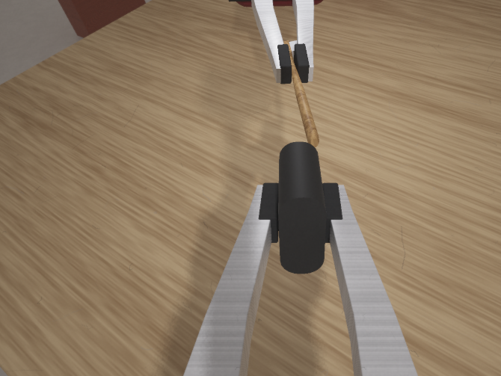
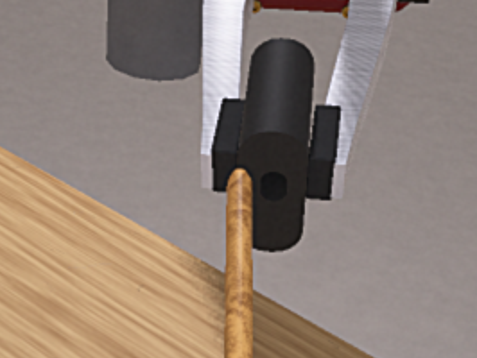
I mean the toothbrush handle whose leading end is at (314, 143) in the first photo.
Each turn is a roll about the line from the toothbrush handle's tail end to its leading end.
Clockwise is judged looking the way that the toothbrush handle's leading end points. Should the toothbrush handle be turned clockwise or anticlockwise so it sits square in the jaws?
Anticlockwise

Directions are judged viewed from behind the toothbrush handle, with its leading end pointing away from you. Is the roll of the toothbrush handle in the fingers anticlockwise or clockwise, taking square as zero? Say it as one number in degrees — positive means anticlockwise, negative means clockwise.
-10

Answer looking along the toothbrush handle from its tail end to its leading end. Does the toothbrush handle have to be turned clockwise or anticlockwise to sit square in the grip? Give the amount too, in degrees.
10° anticlockwise
